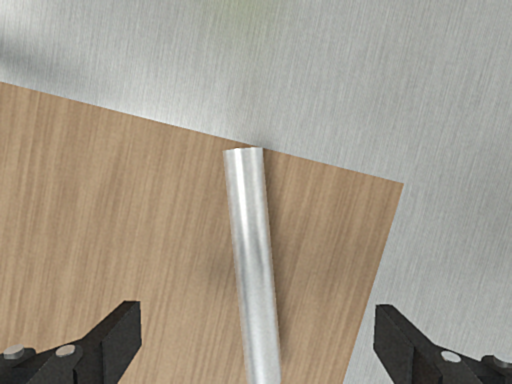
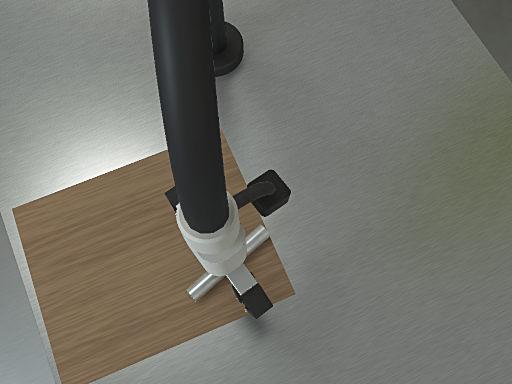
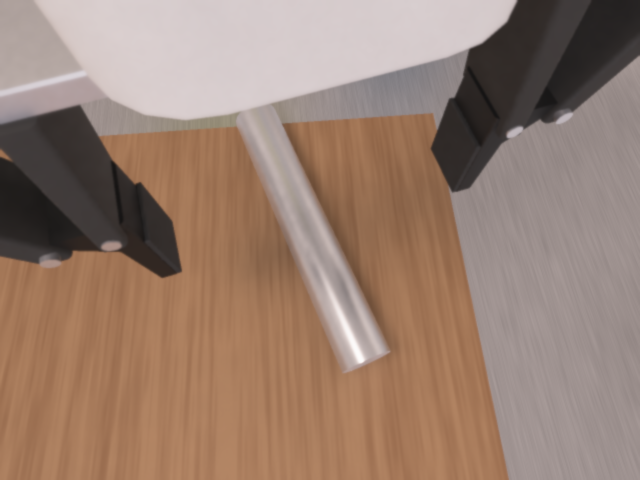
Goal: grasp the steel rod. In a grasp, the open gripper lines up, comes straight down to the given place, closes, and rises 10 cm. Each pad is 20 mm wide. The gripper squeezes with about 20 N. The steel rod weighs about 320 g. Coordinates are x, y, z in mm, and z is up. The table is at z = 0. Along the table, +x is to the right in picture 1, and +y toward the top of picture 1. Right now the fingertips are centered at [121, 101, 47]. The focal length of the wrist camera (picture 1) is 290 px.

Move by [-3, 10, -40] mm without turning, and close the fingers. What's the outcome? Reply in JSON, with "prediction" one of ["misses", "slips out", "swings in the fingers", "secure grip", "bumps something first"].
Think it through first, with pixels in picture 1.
Open fingertips: [164, 265] and [339, 268]
Their height above the table: 7 mm
Way in: clear.
The fingers overlap it by 14 mm from their tips.
Width at the pads: 21 mm
Once gripped, the pads press on it head-on.
Weight: about 320 g
Center of mass: [253, 267], 1 mm horizontally from the middle of where it's gripped
The pads can hold that.
Answer: {"prediction": "secure grip"}
